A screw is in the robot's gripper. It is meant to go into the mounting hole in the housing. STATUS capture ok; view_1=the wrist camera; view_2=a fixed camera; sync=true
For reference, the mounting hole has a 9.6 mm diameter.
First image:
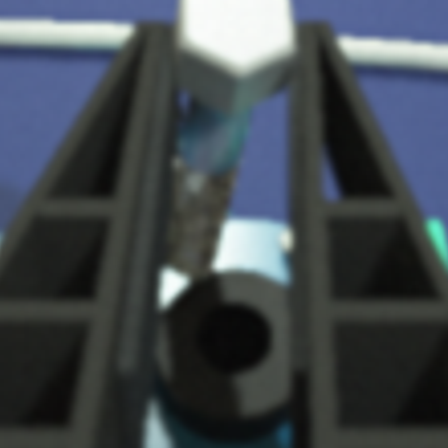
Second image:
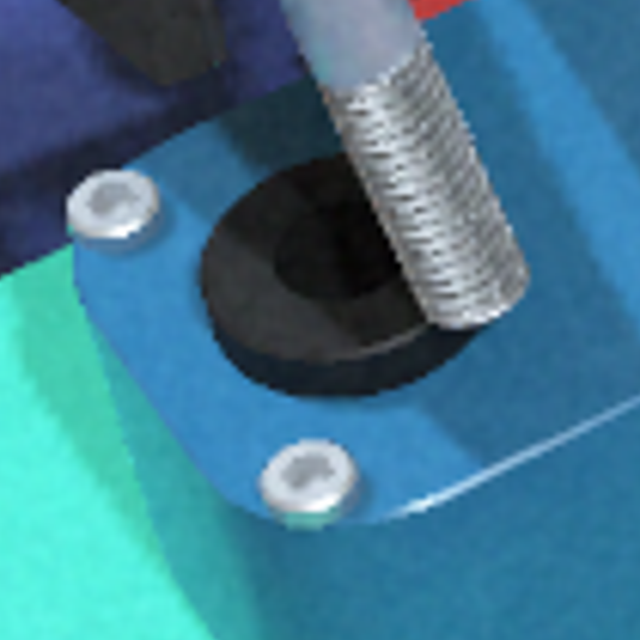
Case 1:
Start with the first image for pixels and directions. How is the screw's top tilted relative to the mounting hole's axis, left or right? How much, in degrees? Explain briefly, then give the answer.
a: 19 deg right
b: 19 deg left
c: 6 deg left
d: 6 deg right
Leading end at (189,251)
30 mm back along its center line: (220,102)
If it were straight, that would be at (196,68)
The difference has a component of 25.7 px right
At about 8.41 px/mm, that's 25.7 / 8.41 = 3.1 mm
Its top leans asin(3.1 / 30) = 6° that way, so its leading end points left
Final answer: d

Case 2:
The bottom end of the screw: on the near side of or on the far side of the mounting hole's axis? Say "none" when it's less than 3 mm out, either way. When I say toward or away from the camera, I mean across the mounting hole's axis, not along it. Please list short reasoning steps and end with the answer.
The first image: leading end at (189,251), mounting hole at (234,336)
The second image: leading end at (476,291), mounting hole at (342,251)
Let g be the gap along the axis, d the offset away from the first image's camera, and s the offset to the right in the first image
s ≈ -6.2 mm
In the first image it looks 9.1 mm out along the axis: 0.6 g + 0.8 d + 0.03 s = 9.1
In the second image it looks -5.0 mm out along the axis: 0.71 g - 0.69 d - 0.12 s = -5.0
Solving: g = 1.8 mm, d = 10.2 mm
Final answer: Far side

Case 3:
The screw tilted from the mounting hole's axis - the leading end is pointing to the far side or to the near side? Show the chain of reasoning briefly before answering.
If it were straight, the screw would be seen about 40° from end-on
It's seen about 31° from end-on
Its top leans 40 - 31 = 9° to the near side, so its leading end points to the far side
Final answer: Far side

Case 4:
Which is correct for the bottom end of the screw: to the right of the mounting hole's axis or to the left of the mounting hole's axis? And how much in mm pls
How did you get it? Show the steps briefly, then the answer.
Leading end at (189,251), mounting hole at (234,336)
Gap along the axis ≈ 1.8 mm
Pushed straight in, it lands at (189,261)
Its miss has a component of 48.9 px left
Scale that way ≈ 7.9 px/mm
Offset = 48.9 / 7.9 = 6.2 mm
Final answer: Left, 6.2 mm
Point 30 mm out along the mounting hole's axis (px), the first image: (245,148)
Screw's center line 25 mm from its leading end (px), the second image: (349,13)
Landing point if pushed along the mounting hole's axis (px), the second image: (481,309)
